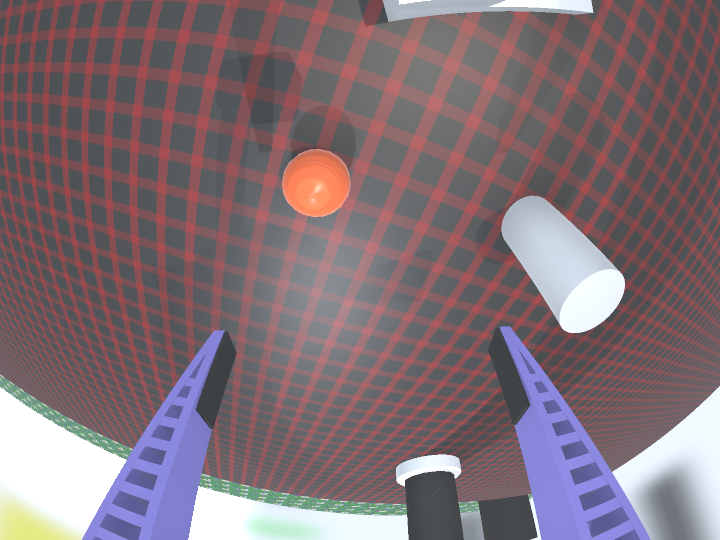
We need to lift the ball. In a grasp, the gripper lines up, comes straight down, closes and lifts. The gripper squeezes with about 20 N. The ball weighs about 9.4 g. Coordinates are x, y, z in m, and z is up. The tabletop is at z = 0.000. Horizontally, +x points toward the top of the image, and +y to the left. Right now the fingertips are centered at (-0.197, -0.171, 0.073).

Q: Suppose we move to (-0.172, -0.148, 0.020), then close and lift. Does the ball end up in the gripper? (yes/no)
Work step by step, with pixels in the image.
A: Open fingertips: (212, 225) and (422, 220)
Their height above the table: 0.020 m
Way in: clear.
The fingers overlap it by 0.007 m from their tips.
They only catch its edge, so the first finger pushes it aside.
Answer: no

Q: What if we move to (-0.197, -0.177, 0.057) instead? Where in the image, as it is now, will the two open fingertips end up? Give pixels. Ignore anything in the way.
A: (255, 315) and (493, 311)

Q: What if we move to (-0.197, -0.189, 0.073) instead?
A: (274, 344) and (529, 335)

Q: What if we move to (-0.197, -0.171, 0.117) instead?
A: (200, 440) and (526, 436)

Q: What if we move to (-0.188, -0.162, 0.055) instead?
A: (221, 296) and (464, 294)
